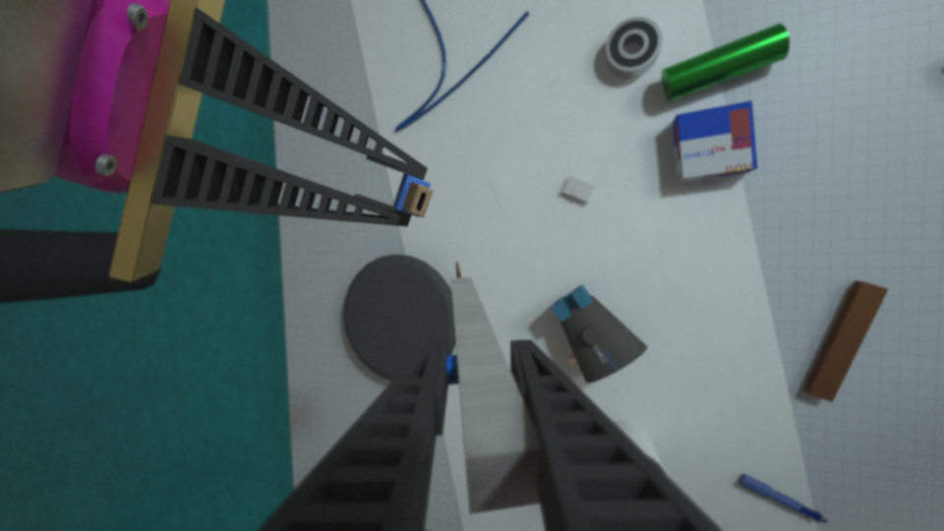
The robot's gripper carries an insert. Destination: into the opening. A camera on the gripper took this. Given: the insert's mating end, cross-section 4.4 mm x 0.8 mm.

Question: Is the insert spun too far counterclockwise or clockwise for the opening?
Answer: Counterclockwise
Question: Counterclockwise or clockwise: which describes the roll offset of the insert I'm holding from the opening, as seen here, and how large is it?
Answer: Counterclockwise, 25°.
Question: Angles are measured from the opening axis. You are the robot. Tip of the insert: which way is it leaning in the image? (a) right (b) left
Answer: a
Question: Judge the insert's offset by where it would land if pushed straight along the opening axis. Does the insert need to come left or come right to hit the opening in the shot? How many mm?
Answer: Left, 10.0 mm
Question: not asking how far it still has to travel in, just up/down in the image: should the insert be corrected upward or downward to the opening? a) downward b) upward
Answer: b
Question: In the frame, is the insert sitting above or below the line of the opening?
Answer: Below
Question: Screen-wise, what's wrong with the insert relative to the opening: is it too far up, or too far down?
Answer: It's too far down on the screen.
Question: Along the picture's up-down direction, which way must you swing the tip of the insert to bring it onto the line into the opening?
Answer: Downward
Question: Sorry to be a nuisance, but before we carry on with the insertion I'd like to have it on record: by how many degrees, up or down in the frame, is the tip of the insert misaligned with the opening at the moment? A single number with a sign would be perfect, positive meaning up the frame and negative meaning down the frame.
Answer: +7°
